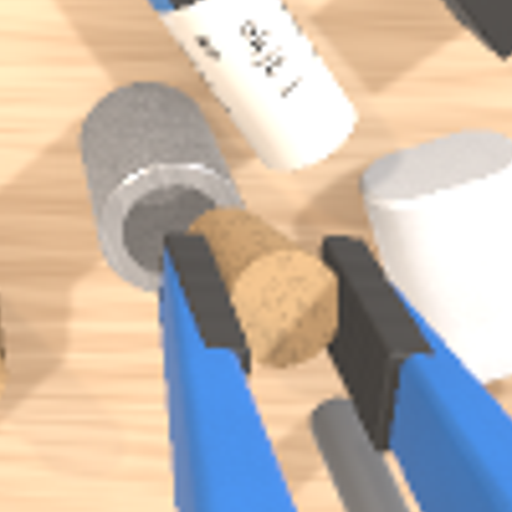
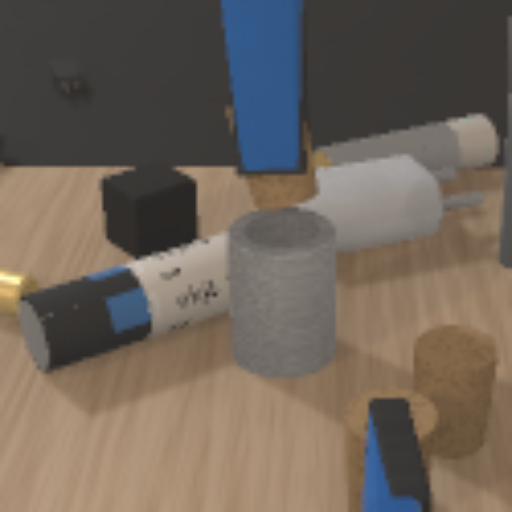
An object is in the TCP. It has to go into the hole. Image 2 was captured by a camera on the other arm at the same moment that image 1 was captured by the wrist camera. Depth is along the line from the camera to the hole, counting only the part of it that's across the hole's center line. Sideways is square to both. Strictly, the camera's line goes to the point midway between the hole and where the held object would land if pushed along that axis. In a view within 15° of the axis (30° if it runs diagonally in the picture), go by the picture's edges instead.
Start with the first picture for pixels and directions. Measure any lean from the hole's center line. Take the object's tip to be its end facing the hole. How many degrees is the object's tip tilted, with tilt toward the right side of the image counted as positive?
-11.7°
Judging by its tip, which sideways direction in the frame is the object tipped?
Left
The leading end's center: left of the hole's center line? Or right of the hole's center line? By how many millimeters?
right, 8 mm
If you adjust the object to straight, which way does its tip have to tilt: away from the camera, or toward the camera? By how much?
Toward the camera, 8.2 degrees
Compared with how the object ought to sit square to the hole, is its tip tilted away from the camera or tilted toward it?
Away from the camera
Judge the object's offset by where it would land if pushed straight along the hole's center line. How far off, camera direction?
4 mm too far from the camera.
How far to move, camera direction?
4 mm toward the camera.
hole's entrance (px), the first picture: [173, 231]
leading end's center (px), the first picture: [226, 252]
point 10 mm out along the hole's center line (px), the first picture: [183, 261]
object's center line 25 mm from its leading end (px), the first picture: [284, 308]
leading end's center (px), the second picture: [286, 197]
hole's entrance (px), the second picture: [281, 230]
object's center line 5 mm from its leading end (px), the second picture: [281, 179]
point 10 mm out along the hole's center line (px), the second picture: [280, 194]
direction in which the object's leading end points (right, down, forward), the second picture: [0.23, 0.95, 0.23]
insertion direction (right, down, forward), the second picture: [0.03, 0.92, 0.38]
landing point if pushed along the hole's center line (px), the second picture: [286, 214]
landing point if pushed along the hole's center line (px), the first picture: [220, 237]
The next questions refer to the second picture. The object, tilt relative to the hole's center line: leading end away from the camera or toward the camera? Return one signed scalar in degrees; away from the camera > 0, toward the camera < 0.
-8.5
